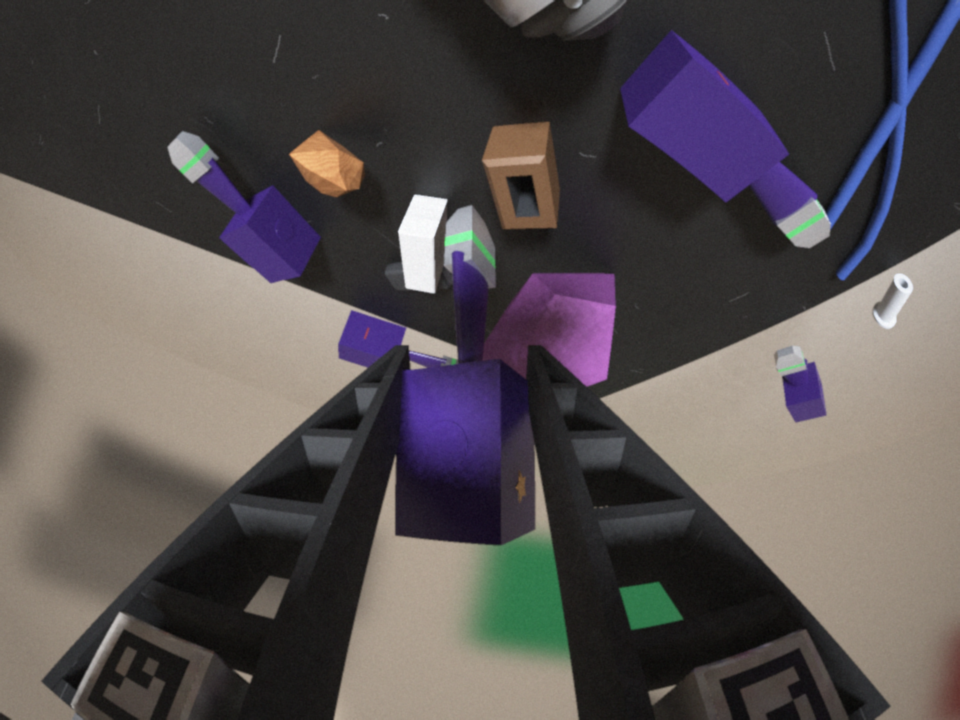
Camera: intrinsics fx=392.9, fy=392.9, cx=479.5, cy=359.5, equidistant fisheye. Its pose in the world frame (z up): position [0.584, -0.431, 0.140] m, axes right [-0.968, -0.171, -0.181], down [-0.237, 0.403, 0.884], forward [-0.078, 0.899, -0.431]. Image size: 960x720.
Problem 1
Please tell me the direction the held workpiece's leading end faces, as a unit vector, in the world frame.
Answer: [0.20, -0.12, -0.97]

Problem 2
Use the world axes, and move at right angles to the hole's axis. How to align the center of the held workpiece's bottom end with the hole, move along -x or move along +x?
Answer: -x

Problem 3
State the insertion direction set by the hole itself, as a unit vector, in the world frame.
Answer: [0.00, 0.00, -1.00]

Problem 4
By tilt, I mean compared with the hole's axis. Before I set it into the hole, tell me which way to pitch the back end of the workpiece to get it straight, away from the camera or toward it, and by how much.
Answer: Toward the camera by 7.5°

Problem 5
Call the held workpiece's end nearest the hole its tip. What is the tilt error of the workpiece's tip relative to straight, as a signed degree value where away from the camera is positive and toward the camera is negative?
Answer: -7.5°

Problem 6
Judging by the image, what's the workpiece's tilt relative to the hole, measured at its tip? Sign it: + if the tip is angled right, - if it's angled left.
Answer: -11.4°

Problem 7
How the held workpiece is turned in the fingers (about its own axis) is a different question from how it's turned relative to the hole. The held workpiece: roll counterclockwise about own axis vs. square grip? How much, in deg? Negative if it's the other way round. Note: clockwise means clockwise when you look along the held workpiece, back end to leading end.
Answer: 23.4

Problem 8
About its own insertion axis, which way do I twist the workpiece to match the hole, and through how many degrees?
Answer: Clockwise, through 8.1 degrees.

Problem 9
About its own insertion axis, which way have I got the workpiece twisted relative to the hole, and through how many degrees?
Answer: Counterclockwise, through 8.1 degrees.

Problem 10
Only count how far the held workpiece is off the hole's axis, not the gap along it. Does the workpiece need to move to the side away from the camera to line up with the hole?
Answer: No

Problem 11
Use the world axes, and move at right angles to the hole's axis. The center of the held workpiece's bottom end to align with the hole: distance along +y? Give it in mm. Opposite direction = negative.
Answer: -5

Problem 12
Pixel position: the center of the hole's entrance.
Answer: (523, 197)

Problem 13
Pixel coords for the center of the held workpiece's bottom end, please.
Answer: (471, 216)

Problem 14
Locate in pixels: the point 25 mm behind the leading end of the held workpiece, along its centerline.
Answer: (471, 276)

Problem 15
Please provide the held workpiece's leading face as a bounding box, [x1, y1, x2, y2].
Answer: [458, 205, 485, 226]

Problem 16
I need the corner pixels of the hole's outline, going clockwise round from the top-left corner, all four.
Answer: (505, 176), (532, 174), (540, 216), (515, 217)

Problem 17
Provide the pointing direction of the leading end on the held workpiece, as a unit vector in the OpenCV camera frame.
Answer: [0.00, -0.96, 0.30]

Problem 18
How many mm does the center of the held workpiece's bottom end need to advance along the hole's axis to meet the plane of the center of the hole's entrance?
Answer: 12 mm

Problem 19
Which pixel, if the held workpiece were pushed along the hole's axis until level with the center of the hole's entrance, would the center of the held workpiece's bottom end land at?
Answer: (477, 195)

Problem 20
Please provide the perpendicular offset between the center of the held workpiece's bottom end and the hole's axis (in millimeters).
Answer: 17
